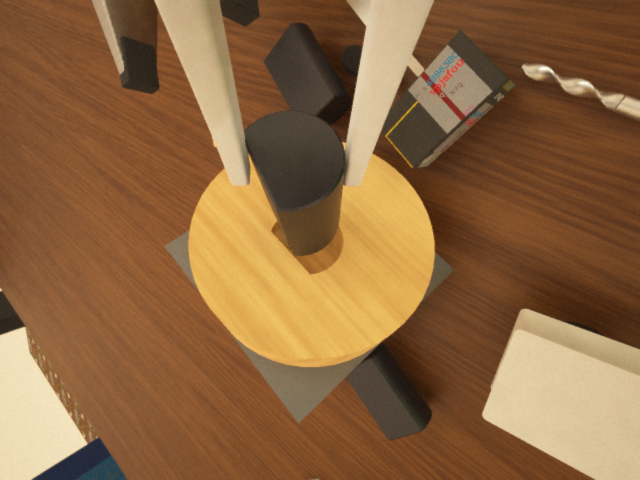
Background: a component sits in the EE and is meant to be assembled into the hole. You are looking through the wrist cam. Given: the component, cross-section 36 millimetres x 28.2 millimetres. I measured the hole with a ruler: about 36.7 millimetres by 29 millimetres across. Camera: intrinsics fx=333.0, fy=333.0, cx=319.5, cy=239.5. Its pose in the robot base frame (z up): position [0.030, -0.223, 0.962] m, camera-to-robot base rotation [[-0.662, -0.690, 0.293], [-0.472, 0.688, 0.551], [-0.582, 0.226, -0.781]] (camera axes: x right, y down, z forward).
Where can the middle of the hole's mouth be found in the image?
(306, 239)
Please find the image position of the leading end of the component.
(300, 218)
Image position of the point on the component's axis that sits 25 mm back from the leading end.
(296, 196)
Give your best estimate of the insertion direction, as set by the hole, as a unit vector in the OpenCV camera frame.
[-0.07, 0.44, 0.89]
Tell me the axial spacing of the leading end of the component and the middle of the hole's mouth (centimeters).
1.34
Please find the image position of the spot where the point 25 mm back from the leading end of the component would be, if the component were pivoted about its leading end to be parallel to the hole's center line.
(301, 187)
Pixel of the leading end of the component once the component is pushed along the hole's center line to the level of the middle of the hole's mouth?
(300, 232)
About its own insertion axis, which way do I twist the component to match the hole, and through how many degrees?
Counterclockwise, through 16 degrees.
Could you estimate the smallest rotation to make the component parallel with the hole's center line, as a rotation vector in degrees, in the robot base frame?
[10, 2, 3]
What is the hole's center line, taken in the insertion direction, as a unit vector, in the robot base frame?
[0.00, 0.83, -0.56]
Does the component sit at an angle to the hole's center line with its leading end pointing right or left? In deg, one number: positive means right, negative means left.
5
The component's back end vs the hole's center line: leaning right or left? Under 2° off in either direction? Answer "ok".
Left
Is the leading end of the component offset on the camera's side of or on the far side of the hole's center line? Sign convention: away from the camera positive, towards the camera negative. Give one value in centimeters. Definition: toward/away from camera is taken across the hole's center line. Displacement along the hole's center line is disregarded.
0.40
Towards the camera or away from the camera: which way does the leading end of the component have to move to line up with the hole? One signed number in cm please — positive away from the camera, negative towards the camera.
-0.40
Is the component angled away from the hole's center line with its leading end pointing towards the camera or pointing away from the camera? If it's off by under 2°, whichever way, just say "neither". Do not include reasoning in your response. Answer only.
Away
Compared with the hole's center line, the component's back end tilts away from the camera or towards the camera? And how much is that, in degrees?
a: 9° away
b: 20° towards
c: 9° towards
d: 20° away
c
